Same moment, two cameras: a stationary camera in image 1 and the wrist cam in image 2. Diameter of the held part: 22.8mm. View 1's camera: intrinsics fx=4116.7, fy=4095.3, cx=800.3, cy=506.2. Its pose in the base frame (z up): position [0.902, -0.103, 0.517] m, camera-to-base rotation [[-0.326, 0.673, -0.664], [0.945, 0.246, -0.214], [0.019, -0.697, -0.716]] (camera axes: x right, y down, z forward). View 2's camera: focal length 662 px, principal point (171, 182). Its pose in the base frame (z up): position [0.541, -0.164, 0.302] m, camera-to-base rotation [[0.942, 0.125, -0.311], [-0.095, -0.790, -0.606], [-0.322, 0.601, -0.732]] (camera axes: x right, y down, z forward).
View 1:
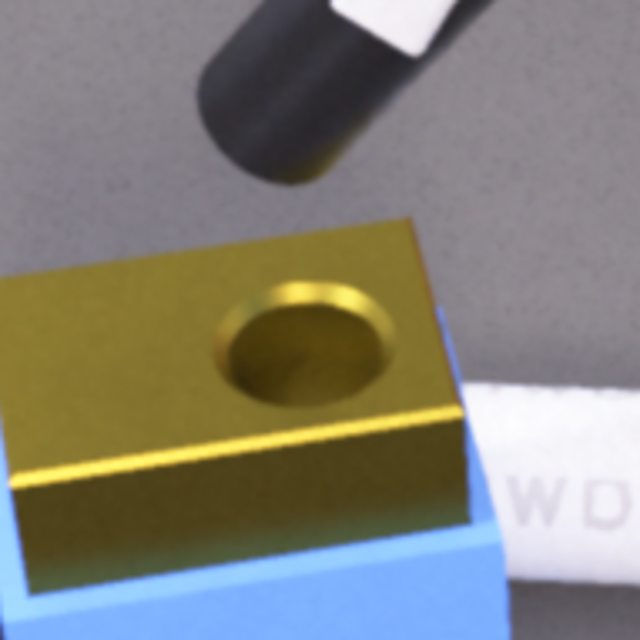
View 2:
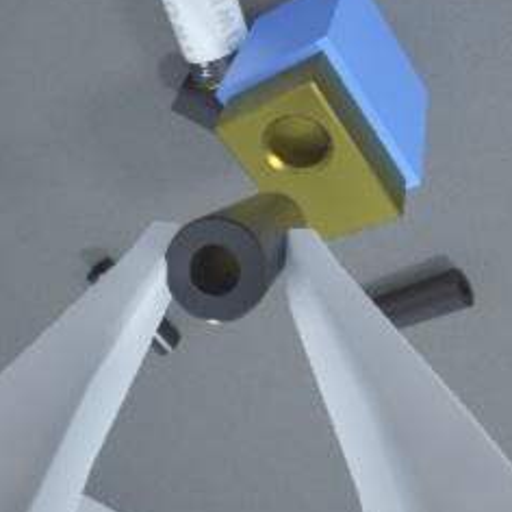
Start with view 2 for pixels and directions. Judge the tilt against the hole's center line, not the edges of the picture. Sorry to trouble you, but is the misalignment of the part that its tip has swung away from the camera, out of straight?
Yes
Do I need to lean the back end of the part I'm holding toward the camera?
No.
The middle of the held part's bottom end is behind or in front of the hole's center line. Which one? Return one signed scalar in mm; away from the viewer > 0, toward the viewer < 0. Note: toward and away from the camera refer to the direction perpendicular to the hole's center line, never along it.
2
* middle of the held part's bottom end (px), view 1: (270, 114)
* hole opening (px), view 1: (304, 344)
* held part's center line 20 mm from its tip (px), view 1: (335, 44)
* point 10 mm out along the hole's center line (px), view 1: (299, 295)
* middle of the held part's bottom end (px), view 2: (270, 225)
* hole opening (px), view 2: (296, 146)
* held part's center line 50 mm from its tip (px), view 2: (242, 248)
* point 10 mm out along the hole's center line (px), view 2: (291, 161)
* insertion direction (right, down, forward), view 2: [0.32, -0.60, 0.73]
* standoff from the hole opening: 43 mm
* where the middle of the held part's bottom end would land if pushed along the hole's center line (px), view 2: (295, 150)
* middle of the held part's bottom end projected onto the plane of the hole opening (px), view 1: (292, 338)
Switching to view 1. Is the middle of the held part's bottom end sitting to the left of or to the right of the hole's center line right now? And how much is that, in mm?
left, 2 mm
